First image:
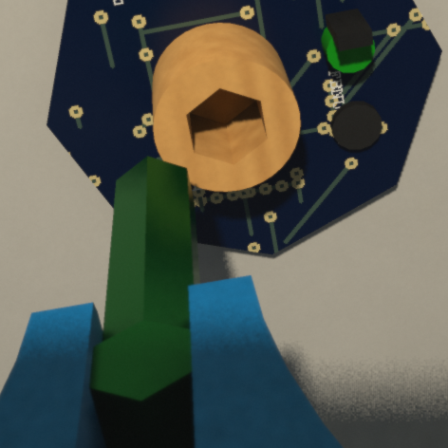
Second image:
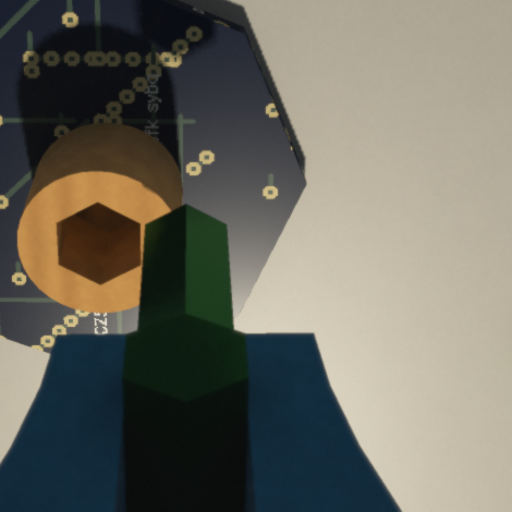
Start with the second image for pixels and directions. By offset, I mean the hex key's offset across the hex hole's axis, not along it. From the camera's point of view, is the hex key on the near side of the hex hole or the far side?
The near side.

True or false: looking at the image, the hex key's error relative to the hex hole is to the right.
True

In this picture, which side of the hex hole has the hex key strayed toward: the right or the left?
It has strayed toward the right.
